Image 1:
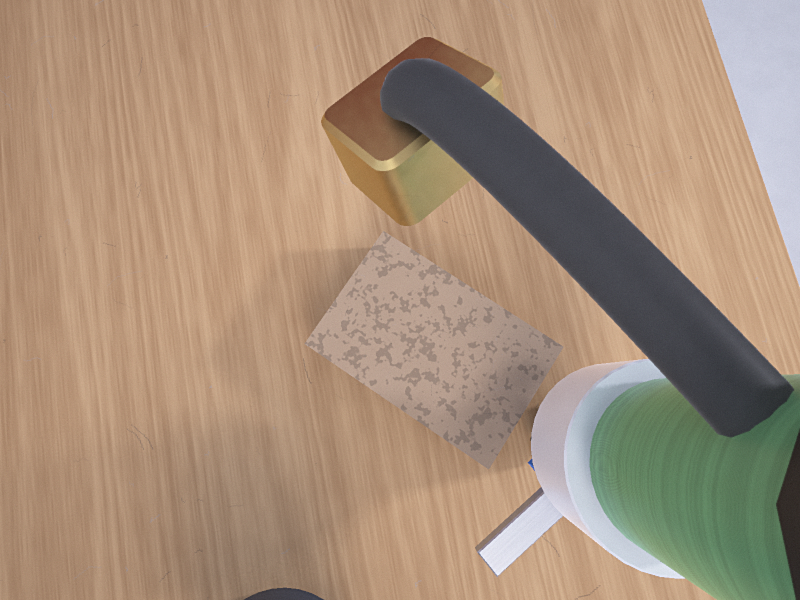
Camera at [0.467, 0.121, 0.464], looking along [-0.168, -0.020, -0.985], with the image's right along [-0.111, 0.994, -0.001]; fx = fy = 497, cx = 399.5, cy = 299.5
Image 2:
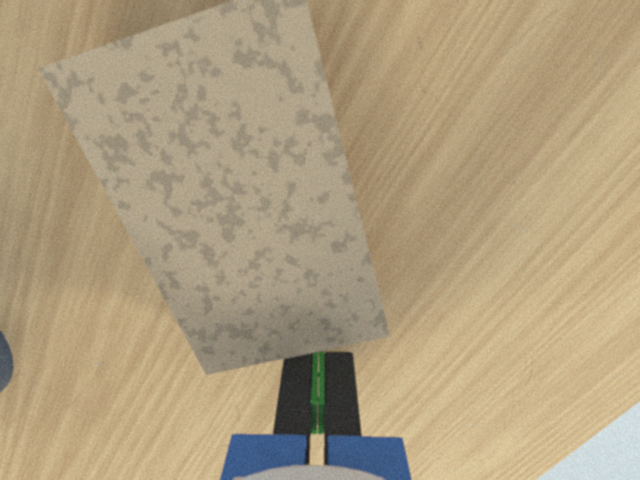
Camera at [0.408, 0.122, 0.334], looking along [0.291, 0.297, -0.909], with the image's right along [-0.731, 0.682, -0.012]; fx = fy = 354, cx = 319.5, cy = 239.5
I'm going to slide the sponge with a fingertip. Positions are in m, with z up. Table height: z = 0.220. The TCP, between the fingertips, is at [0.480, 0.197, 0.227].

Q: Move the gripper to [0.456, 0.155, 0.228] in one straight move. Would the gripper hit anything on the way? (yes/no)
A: yes

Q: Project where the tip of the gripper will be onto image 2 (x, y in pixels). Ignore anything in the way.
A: [285, 262]

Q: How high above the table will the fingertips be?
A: 0.008 m

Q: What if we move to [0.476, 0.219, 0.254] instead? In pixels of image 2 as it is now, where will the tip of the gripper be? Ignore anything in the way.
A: [371, 452]

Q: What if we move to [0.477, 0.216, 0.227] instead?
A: [355, 388]

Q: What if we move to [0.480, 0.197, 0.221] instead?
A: [318, 355]

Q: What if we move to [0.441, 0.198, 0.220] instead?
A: [395, 301]

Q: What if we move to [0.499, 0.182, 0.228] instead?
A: [258, 369]
